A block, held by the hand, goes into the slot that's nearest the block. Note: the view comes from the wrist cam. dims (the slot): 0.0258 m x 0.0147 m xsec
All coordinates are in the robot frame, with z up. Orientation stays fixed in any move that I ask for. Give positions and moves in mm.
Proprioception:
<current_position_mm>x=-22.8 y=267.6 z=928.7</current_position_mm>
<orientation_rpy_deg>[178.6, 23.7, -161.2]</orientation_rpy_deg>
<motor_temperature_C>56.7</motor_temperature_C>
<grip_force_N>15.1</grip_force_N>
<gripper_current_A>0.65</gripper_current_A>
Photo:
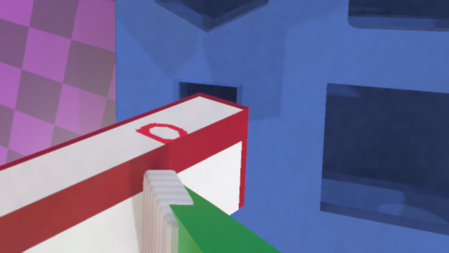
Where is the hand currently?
x=-22.8 y=267.6 z=928.7

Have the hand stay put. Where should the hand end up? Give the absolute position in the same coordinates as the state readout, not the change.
x=-22.8 y=267.6 z=928.7
